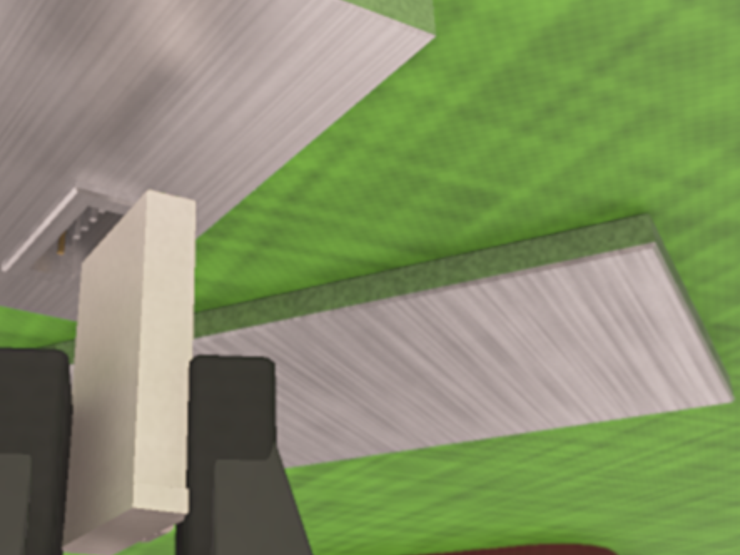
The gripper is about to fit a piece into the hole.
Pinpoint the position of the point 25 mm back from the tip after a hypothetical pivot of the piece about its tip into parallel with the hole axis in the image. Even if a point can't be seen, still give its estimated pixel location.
(123, 478)
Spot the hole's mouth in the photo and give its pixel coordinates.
(79, 244)
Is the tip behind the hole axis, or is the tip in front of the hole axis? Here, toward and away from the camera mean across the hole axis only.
In front
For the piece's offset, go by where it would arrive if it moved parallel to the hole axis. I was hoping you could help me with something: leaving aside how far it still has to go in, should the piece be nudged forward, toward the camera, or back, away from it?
back
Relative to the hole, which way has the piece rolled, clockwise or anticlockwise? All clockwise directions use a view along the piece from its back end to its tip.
Anticlockwise
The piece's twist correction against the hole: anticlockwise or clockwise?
The twist correction is clockwise.
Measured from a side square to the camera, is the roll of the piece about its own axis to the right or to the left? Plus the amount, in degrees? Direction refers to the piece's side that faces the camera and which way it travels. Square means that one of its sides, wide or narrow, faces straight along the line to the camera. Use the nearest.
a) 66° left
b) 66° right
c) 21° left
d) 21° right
d
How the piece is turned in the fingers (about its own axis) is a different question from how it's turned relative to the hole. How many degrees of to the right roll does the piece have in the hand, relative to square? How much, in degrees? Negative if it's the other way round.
21
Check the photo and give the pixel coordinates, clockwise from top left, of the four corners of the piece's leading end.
(147, 187), (195, 199), (125, 269), (82, 260)
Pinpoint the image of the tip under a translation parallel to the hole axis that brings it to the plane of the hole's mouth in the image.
(138, 178)
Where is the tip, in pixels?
(136, 231)
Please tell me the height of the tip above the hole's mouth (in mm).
6.2 mm
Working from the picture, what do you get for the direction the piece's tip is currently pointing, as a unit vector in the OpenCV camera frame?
[0.00, -0.87, 0.49]
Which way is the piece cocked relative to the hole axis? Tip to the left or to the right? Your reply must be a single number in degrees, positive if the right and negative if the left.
0
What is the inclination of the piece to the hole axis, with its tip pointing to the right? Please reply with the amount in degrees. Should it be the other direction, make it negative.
0
